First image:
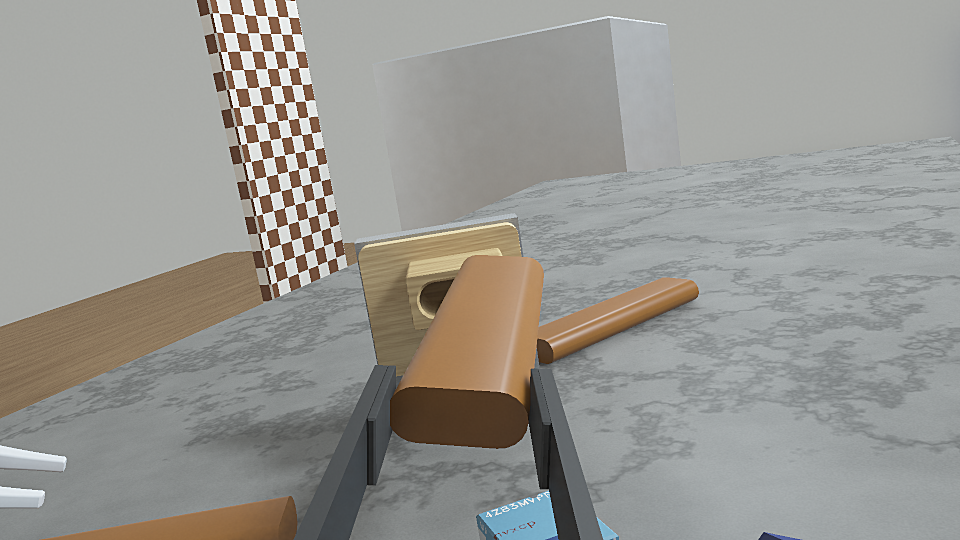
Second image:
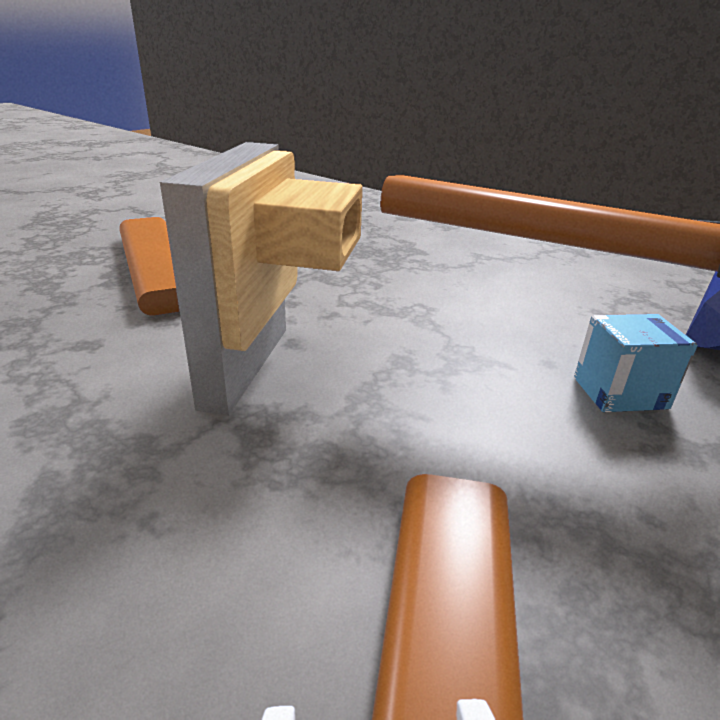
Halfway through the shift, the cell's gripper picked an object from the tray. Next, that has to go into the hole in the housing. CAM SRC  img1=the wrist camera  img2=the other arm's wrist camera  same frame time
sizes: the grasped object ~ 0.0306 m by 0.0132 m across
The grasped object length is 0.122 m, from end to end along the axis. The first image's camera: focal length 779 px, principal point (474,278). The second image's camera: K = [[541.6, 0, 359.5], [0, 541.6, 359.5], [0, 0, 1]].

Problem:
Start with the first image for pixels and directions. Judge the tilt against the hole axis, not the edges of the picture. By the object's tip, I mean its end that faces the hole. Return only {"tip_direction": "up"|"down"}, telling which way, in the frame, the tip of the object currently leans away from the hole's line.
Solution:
{"tip_direction": "up"}
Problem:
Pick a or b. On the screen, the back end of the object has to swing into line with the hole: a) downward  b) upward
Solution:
b
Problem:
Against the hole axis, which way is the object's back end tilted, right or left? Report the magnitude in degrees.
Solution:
9 degrees left
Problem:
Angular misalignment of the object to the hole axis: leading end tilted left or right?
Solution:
right
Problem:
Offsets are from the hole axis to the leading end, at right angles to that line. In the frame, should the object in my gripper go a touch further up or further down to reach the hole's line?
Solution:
down
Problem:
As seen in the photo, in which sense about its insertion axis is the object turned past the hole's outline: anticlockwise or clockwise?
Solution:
clockwise
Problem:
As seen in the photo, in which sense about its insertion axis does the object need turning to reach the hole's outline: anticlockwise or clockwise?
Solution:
anticlockwise
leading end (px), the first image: (501,273)
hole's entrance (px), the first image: (459,296)
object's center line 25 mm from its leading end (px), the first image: (496,292)
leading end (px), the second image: (392,193)
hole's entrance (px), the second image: (351,226)
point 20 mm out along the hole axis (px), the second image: (405,231)
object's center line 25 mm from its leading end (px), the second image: (456,204)
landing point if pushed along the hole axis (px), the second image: (361,191)
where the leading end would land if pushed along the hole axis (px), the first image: (499,267)
